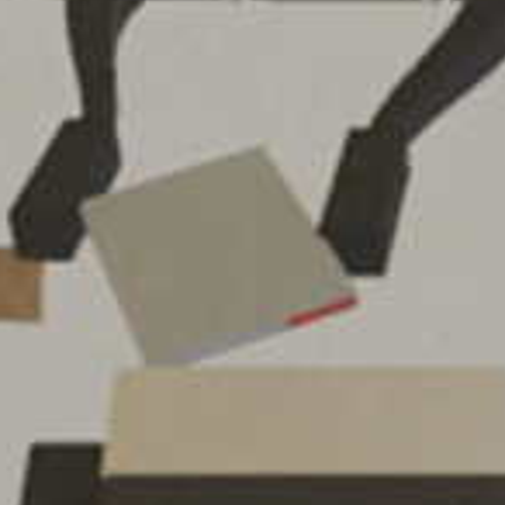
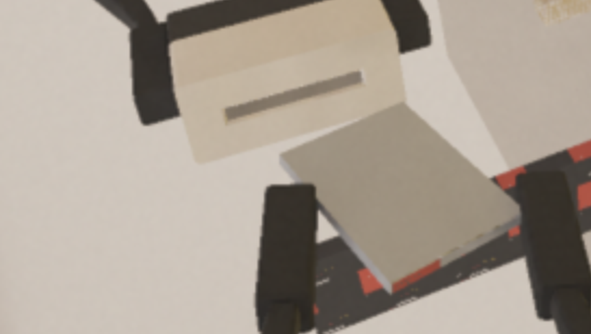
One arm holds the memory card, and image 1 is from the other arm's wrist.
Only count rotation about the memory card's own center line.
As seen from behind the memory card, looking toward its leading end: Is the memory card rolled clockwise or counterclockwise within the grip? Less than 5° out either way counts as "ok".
ok
